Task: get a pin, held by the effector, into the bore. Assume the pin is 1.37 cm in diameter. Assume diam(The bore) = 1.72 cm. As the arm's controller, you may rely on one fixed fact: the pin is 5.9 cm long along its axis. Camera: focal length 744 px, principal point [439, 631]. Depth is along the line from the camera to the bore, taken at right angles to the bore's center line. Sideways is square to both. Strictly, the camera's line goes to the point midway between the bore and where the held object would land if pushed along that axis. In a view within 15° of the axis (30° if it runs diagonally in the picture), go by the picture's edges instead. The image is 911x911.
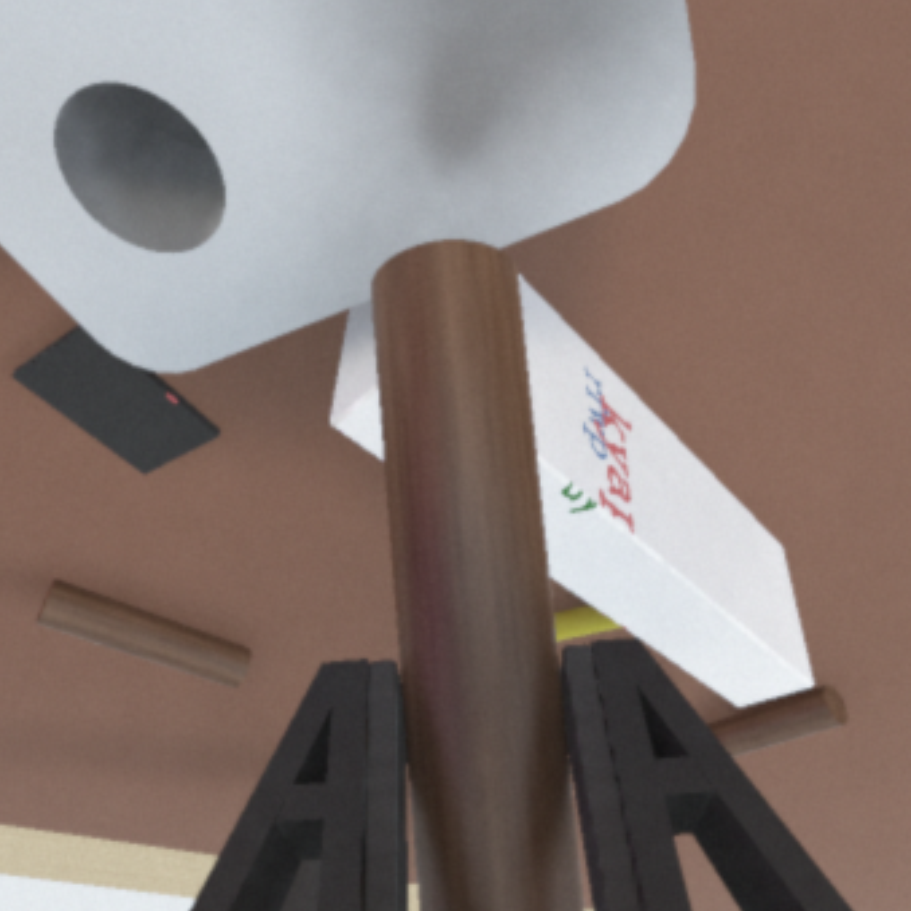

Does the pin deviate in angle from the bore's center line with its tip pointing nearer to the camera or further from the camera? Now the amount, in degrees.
nearer, 19°
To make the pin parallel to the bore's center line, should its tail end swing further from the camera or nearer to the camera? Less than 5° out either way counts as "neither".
nearer
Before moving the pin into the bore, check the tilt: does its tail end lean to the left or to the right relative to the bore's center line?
right
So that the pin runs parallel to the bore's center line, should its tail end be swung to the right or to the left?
left
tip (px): [444, 287]
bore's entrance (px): [142, 175]
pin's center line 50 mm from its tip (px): [495, 841]
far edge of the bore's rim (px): [135, 246]
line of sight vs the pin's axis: 59°
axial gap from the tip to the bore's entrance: 1.7 cm
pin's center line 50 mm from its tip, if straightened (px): [404, 824]
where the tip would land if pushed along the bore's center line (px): [452, 186]
